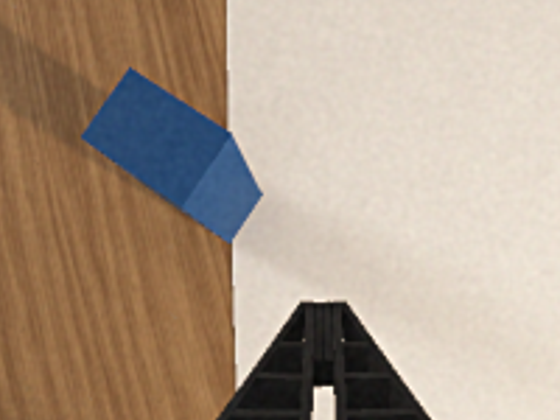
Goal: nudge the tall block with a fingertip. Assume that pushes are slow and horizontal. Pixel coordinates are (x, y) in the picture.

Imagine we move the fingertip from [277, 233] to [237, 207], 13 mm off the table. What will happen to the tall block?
It slides along with almost no turn.
